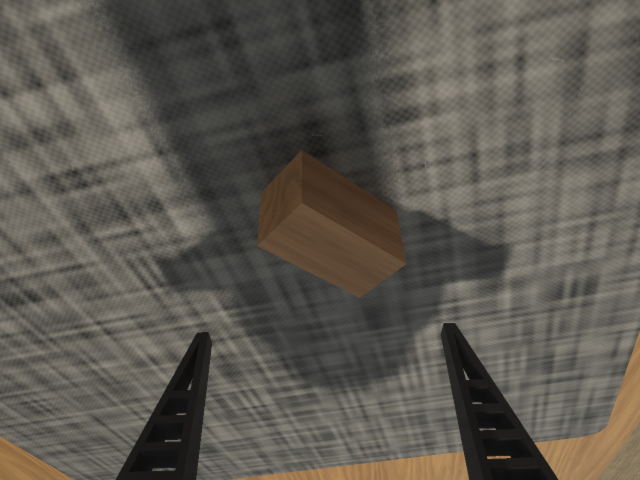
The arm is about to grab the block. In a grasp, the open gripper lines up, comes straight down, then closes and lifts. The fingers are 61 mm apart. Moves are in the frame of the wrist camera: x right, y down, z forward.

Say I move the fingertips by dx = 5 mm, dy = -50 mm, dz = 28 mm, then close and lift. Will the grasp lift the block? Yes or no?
No

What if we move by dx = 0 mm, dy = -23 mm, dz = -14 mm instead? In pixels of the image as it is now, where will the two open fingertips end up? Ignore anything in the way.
(197, 249) and (456, 239)

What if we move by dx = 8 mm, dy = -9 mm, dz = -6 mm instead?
(238, 307) and (480, 298)

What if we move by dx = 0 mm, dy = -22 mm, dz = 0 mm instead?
(210, 255) and (442, 246)

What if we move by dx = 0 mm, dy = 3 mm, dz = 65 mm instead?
(245, 313) and (402, 307)

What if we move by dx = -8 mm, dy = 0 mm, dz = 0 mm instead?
(179, 337) and (410, 329)

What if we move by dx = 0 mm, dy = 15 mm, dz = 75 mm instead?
(249, 340) and (398, 335)

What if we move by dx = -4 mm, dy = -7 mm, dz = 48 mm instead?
(226, 291) and (398, 284)

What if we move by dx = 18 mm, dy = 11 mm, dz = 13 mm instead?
(281, 365) and (492, 357)
